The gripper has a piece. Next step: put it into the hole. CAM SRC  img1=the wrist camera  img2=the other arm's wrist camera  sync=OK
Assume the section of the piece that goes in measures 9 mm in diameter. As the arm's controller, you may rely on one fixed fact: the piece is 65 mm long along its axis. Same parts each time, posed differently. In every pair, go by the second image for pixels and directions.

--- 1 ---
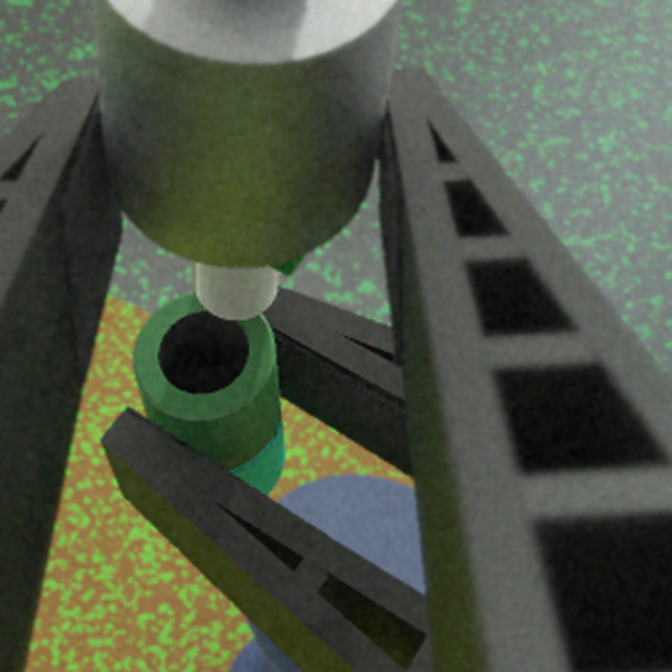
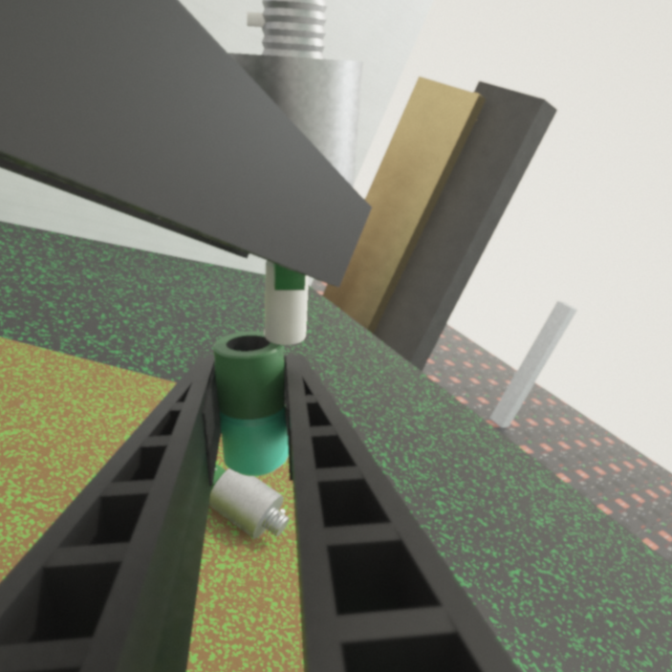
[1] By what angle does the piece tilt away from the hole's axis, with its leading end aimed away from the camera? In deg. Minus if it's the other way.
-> 4
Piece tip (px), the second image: (284, 336)
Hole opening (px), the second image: (248, 343)
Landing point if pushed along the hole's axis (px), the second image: (285, 338)
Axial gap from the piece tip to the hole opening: 0.5 mm

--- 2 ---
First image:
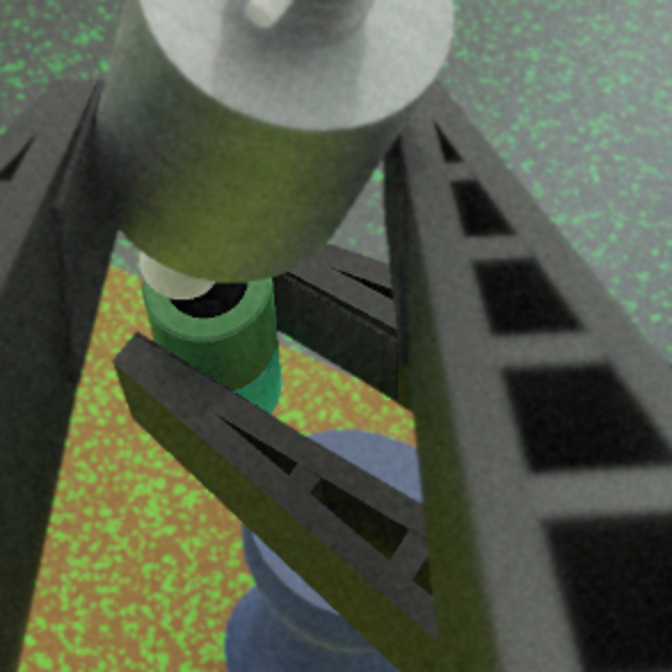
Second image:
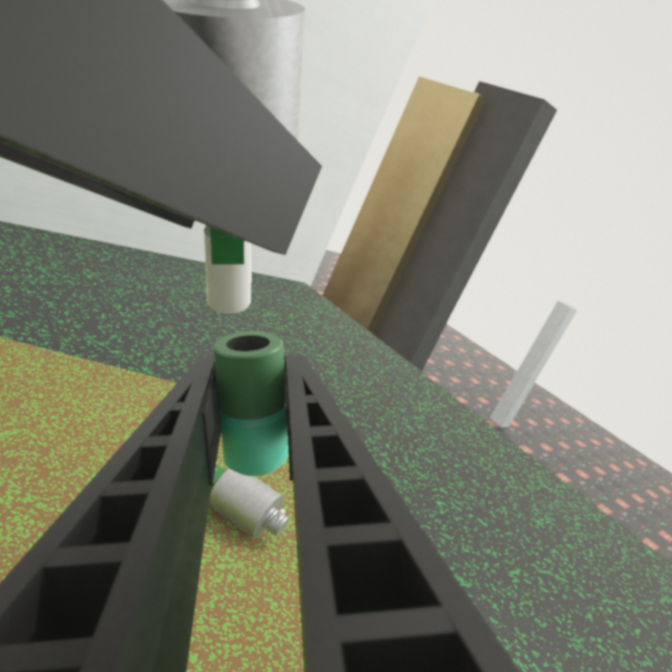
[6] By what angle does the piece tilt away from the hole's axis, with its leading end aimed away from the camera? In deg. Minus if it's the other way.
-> 16
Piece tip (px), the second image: (229, 301)
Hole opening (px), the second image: (248, 343)
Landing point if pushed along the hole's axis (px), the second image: (232, 343)
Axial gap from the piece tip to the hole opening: 9.5 mm
